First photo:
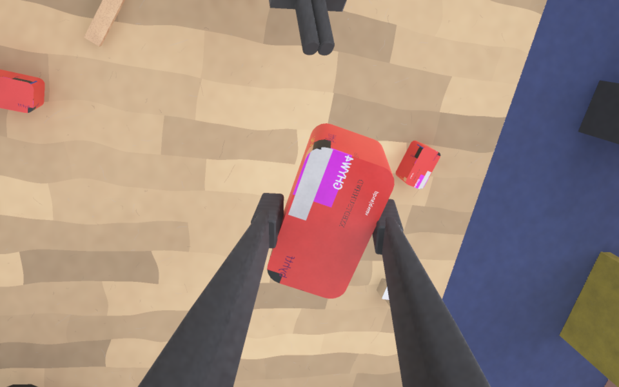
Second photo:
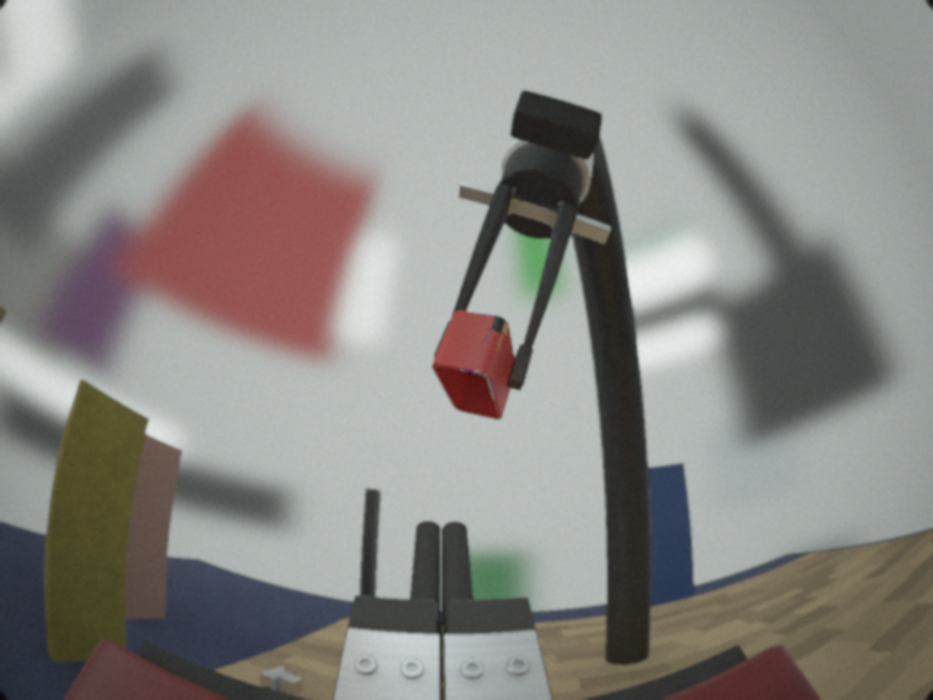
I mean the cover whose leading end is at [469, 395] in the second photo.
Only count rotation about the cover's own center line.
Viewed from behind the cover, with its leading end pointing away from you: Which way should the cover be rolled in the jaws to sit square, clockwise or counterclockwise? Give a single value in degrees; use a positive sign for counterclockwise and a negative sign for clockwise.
17
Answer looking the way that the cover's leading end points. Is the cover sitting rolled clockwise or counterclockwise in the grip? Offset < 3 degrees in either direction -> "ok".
Clockwise
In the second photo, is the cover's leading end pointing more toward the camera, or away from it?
Toward
